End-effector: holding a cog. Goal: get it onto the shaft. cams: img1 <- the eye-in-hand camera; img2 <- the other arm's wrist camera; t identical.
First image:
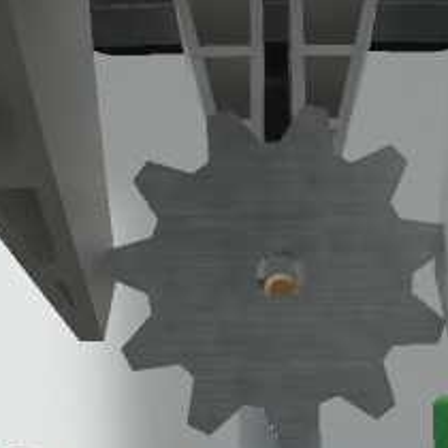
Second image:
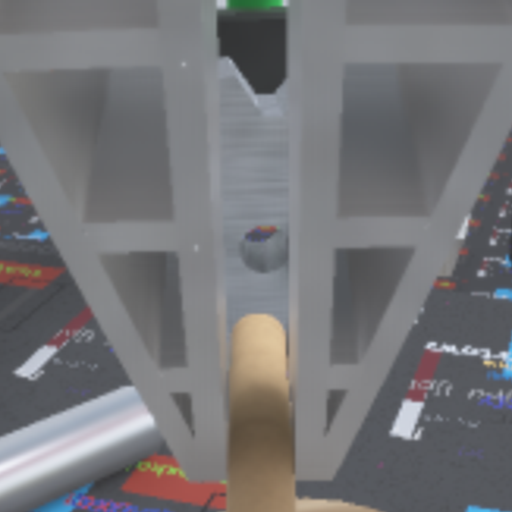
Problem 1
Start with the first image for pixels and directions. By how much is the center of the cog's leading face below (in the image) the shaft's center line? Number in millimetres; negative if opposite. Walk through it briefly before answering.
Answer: Leading end at (274, 278), shaft at (280, 291)
Gap along the axis ≈ 23.6 mm
Pushed straight on, it lands at (274, 283)
Its miss has a component of 8.1 px toward the top of the picture
Scale that way ≈ 5.65 px/mm
Offset = 8.1 / 5.65 = 1.4 mm
=> -1.4
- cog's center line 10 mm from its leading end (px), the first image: (280, 275)
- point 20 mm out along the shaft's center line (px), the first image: (281, 288)
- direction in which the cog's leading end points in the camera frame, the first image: [-0.07, 0.09, 0.99]
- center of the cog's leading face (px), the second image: (265, 249)
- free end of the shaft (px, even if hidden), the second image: (258, 334)
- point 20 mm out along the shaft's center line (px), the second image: (256, 269)
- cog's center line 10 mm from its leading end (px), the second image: (258, 224)
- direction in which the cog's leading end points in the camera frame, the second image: [0.10, 0.42, -0.90]
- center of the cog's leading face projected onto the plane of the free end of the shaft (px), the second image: (267, 323)
